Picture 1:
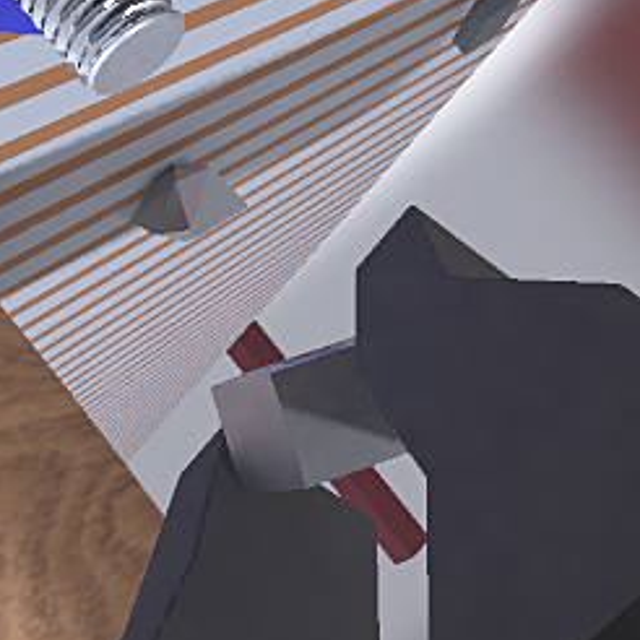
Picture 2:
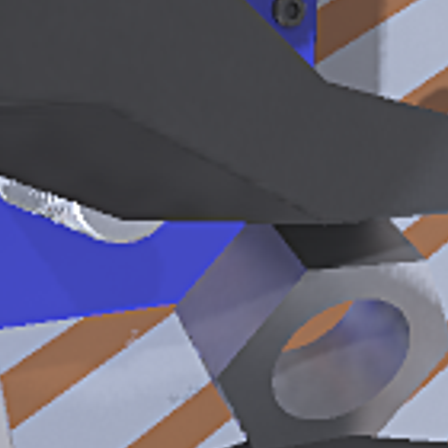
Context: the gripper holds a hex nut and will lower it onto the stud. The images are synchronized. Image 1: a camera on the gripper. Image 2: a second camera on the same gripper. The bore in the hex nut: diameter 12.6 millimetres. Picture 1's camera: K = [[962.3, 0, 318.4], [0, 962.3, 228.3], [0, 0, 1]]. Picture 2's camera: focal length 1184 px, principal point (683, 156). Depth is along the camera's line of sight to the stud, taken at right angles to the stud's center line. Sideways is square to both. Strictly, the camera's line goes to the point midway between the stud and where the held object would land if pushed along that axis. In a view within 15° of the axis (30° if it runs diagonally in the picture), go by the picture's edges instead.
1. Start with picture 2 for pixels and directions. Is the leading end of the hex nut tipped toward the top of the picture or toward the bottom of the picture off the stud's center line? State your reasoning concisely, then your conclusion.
Leading end at (295, 294)
10 mm back along its center line: (342, 358)
If it were straight, that would be at (359, 319)
The difference has a component of 42.9 px toward the bottom of the picture
At about 11.92 px/mm, that's 42.9 / 11.92 = 3.6 mm
Its back end leans asin(3.6 / 10) = 21° that way, so its leading end points toward the top of the picture
Answer: up

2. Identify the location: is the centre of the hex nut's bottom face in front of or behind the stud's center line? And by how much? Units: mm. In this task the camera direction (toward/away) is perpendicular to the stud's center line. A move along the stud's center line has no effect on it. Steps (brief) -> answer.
Picture 2: leading end at (295, 294), stud at (128, 191)
Picture 1: leading end at (323, 349), stud at (139, 57)
Let g be the gap along the axis, d the offset away from picture 2's camera, and s the offset downward in picture 2
s ≈ 4.0 mm
In picture 2 it looks 16.4 mm out along the axis: 0.45 g + 0.89 d - 0.03 s = 16.4
In picture 1 it looks 31.1 mm out along the axis: 0.93 g + 0.38 d = 31.1
Solving: g = 32.6 mm, d = 2.1 mm
Answer: behind, 2.1 mm

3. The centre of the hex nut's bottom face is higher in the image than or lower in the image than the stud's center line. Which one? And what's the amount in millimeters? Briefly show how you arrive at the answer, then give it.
Leading end at (295, 294), stud at (128, 191)
Gap along the axis ≈ 32.9 mm
Pushed straight on, it lands at (127, 230)
Its miss has a component of 37.6 px toward the bottom of the picture
Scale that way ≈ 9.4 px/mm
Offset = 37.6 / 9.4 = 4.0 mm
Answer: lower, 4.0 mm
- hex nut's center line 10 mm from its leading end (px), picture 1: (356, 452)
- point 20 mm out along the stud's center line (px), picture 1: (268, 214)
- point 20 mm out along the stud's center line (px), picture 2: (223, 223)
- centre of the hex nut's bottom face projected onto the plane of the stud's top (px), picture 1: (111, 88)
